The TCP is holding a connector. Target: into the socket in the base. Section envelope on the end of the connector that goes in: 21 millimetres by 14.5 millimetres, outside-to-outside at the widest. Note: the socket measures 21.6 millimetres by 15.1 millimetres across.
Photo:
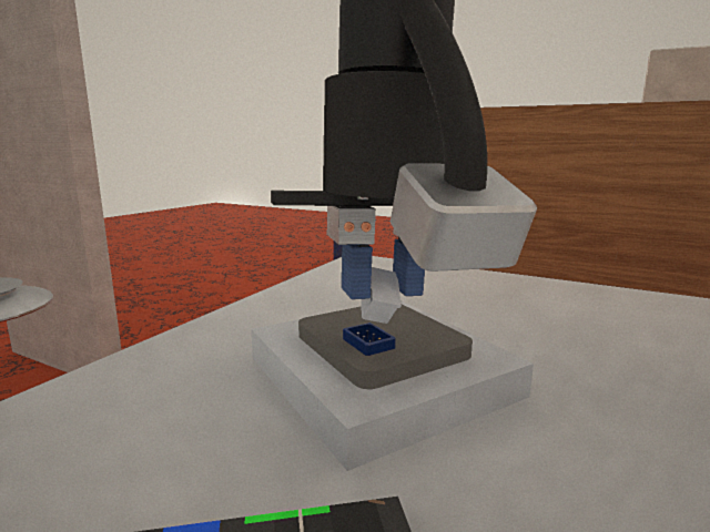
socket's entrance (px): (368, 332)
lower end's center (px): (373, 305)
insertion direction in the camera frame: [-0.01, 0.97, 0.25]
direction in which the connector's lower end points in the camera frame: [-0.32, 0.67, 0.67]
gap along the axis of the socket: 15.2 mm
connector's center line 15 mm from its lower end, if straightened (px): (374, 278)
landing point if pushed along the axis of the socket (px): (373, 332)
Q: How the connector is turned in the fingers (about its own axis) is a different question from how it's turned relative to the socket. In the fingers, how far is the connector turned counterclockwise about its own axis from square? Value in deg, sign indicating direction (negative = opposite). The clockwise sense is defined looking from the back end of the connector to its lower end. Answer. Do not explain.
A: -11
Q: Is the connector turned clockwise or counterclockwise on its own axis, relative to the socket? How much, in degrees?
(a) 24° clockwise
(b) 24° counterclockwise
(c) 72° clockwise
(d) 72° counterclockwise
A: a
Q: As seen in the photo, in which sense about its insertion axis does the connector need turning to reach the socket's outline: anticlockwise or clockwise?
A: anticlockwise
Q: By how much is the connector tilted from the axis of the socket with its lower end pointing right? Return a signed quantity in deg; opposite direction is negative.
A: -20
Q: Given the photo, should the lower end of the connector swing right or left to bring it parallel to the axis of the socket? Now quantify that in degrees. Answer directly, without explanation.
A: right, 20°
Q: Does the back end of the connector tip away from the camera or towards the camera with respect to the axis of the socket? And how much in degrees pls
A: towards, 30°
